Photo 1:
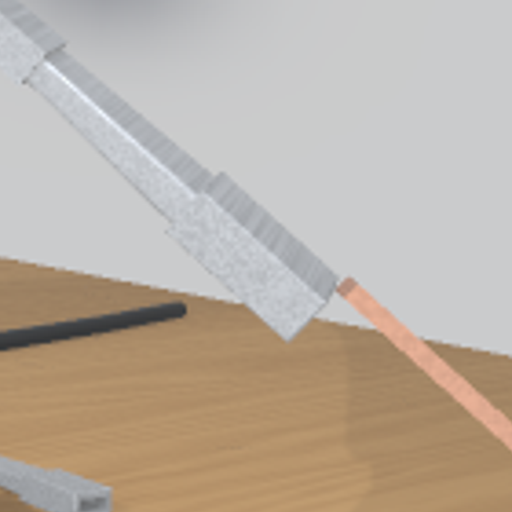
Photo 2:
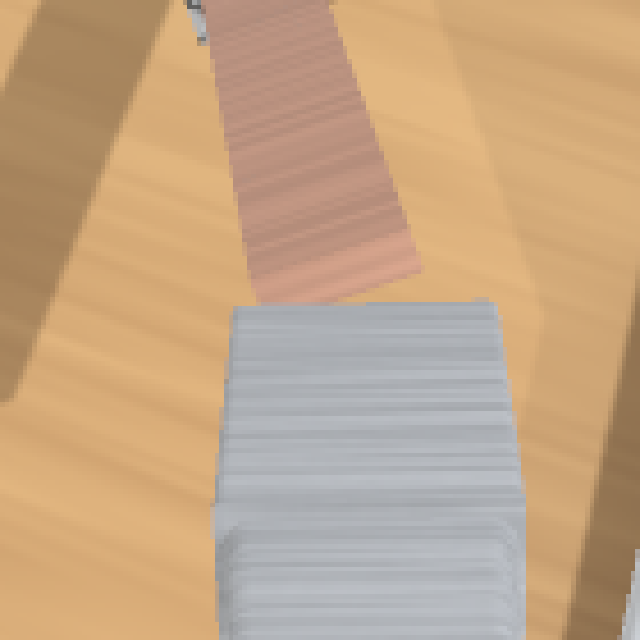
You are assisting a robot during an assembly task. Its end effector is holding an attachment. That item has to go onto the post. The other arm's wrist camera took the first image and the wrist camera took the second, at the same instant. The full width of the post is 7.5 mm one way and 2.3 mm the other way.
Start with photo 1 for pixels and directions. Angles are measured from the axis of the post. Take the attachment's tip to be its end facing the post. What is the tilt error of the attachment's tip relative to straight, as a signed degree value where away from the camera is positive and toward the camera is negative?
-6°

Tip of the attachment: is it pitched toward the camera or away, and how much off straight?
Toward, 6°

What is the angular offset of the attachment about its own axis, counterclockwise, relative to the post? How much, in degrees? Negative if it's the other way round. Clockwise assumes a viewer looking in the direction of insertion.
-16

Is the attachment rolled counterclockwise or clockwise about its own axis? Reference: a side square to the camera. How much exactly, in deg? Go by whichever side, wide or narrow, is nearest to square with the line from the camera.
clockwise, 17 degrees
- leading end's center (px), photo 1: (314, 310)
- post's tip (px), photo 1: (346, 287)
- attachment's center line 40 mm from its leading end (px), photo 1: (59, 78)
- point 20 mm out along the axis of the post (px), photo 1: (217, 170)
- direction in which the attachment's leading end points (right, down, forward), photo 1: [0.73, 0.68, -0.11]
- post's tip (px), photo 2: (337, 276)
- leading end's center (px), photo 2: (366, 368)
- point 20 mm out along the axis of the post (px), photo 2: (388, 469)
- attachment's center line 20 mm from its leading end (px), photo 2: (371, 592)
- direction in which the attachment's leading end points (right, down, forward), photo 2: [-0.01, -0.41, 0.91]
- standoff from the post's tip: 0.8 mm
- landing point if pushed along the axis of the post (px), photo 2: (364, 361)
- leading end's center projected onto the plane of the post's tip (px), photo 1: (319, 314)
